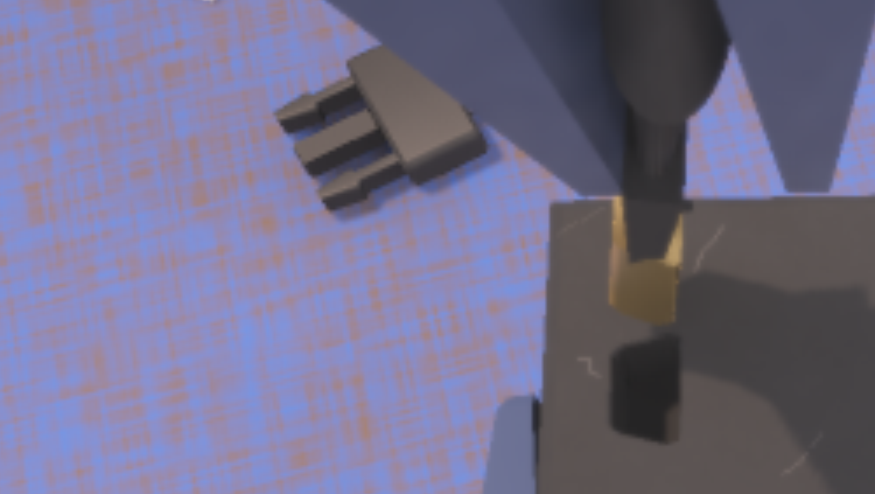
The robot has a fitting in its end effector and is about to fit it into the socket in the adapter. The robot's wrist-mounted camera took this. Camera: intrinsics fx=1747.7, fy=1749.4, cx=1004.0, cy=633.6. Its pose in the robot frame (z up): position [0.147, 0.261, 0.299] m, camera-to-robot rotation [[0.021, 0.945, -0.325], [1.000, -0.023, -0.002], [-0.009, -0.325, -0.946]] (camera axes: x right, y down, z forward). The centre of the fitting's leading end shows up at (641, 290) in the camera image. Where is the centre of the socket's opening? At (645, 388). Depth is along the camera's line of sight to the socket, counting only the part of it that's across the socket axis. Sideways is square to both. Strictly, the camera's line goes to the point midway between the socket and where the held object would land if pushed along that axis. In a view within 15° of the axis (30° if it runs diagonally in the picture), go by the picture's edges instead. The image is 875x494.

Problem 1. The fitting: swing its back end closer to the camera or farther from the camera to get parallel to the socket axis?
Closer
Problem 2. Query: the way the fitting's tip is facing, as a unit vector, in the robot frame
[0.09, -0.25, -0.96]
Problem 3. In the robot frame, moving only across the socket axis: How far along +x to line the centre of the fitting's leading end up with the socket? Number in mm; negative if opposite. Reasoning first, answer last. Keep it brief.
Move right ≈ -2.7 mm, along [-0.42, 0.91, 0.02]
Move farther from the camera ≈ -5.8 mm, along [-0.90, -0.42, 0.08]
x: -2.7 × -0.42 + -5.8 × -0.9 = 6.4 mm
=> +6.4
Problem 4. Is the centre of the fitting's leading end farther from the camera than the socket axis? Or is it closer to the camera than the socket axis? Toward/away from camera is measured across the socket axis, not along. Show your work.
Tip at (641, 290), socket at (645, 388)
Gap along the axis ≈ 2.8 mm
Pushed straight in, it lands at (649, 306)
Its miss has a component of 73.7 px farther from the camera
Scale that way ≈ 12.8 px/mm
Offset = 73.7 / 12.8 = 5.8 mm
=> Farther
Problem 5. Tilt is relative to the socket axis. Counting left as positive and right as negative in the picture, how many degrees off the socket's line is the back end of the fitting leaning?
-17°
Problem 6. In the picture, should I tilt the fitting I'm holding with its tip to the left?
No
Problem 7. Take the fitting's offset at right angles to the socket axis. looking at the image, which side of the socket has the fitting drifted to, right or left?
right
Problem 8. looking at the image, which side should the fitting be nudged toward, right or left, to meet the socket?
left
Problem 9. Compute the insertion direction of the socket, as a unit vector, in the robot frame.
[-0.08, -0.01, -1.00]
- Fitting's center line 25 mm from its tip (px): (664, 41)
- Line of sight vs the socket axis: 25°
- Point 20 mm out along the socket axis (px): (581, 261)
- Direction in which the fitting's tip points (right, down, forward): [-0.24, 0.41, 0.88]
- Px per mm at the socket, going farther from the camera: 12.9
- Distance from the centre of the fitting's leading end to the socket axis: 6.4 mm
